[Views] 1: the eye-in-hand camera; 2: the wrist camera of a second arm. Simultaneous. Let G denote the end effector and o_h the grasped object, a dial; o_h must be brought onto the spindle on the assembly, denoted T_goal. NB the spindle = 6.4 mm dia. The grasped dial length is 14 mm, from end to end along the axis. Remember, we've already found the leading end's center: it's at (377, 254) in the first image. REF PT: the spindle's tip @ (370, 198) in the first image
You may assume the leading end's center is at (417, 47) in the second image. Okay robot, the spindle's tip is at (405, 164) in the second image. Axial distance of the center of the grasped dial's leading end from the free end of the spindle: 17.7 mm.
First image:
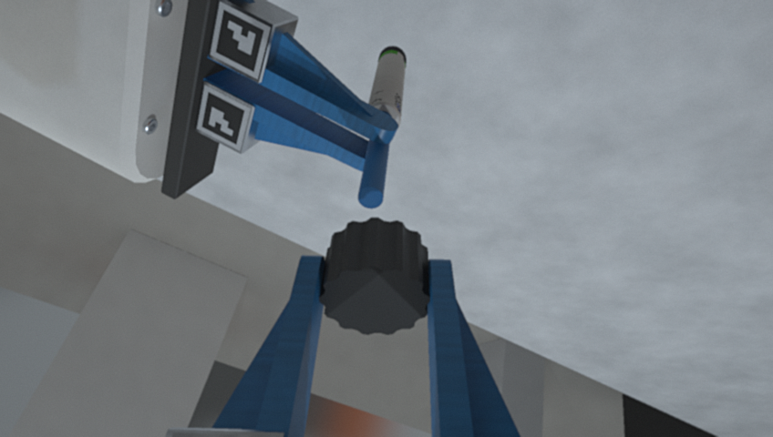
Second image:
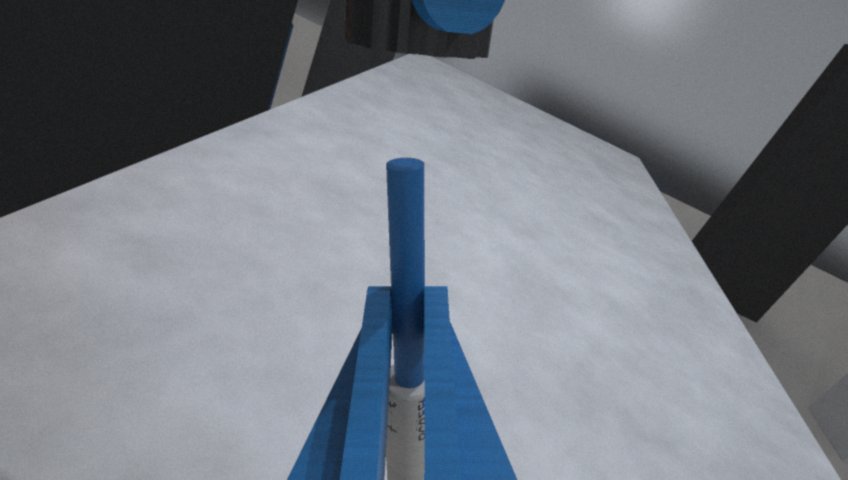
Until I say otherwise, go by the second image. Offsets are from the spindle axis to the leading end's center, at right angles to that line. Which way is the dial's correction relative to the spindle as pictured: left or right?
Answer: Left

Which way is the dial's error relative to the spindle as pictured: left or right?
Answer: Right

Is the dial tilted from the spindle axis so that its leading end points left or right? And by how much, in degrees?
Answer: 6° left
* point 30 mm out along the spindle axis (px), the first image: (357, 279)

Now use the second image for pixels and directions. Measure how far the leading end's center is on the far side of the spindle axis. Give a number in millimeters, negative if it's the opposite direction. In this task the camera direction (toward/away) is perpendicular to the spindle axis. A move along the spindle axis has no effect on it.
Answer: 4.1

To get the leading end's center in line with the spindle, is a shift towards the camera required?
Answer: yes
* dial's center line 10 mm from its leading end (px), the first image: (375, 289)
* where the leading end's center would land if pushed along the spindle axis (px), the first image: (382, 210)

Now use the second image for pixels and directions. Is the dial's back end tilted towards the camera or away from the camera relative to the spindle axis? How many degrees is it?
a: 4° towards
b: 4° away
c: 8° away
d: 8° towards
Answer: b

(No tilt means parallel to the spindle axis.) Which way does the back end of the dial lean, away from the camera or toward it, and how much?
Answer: Away from the camera, 4 degrees.
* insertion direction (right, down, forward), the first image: [0.06, -0.59, 0.81]
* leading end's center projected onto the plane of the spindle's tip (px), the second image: (418, 155)

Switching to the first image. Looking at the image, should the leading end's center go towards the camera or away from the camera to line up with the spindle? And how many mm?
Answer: 3.1 mm towards

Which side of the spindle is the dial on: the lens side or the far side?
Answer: the far side

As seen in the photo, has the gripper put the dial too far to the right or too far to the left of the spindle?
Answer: It has put it too far to the right.

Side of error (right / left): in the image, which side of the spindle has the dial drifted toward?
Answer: Right
